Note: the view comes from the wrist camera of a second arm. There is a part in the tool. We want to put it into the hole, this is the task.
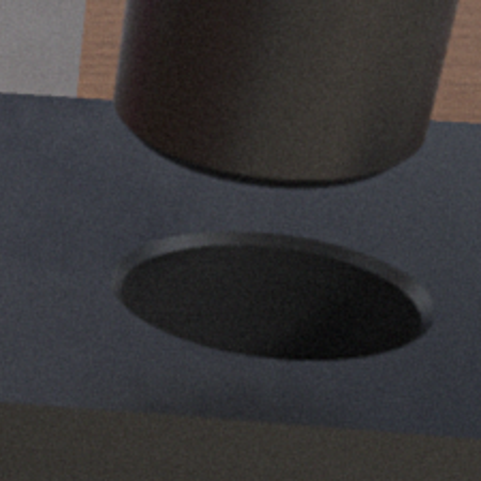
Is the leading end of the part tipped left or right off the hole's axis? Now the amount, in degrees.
1 degree left

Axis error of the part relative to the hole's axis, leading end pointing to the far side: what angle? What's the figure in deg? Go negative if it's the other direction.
+5
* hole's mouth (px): [271, 291]
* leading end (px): [265, 128]
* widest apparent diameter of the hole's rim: 303 px
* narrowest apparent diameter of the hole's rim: 117 px
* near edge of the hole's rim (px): [262, 353]
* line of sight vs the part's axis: 67 degrees
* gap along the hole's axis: 18.2 mm
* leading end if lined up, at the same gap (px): [298, 127]
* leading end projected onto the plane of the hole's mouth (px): [238, 293]
